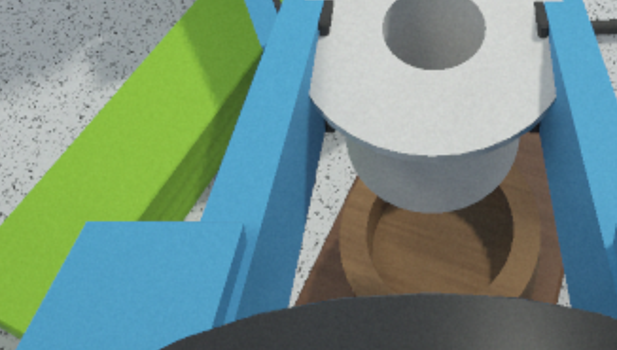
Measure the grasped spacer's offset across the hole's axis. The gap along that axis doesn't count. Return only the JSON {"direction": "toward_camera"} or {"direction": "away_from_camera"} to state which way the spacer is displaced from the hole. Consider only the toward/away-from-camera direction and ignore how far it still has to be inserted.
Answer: {"direction": "away_from_camera"}
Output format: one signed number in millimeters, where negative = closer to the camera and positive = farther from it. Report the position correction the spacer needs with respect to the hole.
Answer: -1.5
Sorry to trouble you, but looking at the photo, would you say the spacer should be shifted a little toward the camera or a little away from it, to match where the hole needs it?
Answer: toward
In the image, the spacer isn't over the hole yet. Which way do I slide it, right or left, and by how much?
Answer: Left, 1.8 mm
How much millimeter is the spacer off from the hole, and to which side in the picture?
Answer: 1.8 mm to the right
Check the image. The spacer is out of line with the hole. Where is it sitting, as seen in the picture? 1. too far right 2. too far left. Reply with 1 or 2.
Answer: 1
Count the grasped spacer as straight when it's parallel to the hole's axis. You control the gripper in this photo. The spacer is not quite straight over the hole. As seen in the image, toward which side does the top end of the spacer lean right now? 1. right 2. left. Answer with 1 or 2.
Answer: 1
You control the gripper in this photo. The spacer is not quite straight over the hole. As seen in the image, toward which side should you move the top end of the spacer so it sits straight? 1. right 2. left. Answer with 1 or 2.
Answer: 2
